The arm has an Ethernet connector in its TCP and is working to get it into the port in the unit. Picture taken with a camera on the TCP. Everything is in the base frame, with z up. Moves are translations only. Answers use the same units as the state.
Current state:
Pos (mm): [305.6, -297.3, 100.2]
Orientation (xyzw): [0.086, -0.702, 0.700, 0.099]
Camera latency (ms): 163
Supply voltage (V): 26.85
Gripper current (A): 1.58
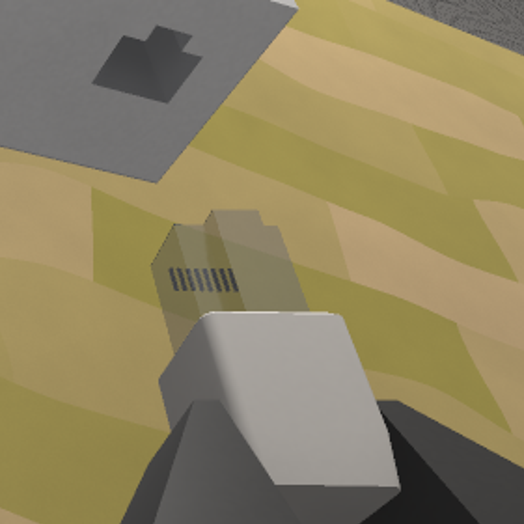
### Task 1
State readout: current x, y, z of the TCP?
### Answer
[305.6, -297.3, 100.2]

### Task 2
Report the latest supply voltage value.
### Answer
26.85 V
